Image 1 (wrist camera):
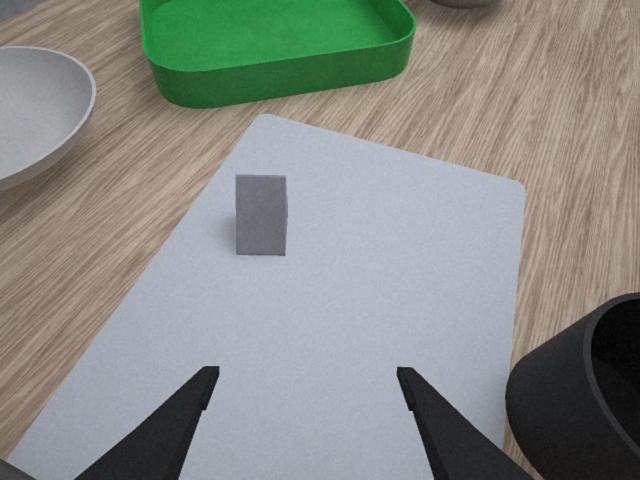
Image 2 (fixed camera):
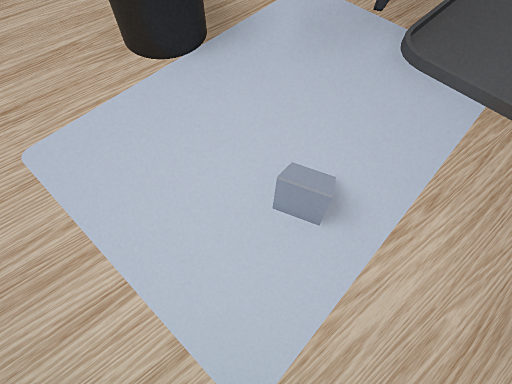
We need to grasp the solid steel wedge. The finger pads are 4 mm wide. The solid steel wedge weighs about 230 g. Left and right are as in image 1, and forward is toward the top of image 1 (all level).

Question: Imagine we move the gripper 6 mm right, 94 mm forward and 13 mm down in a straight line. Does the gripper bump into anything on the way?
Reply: No
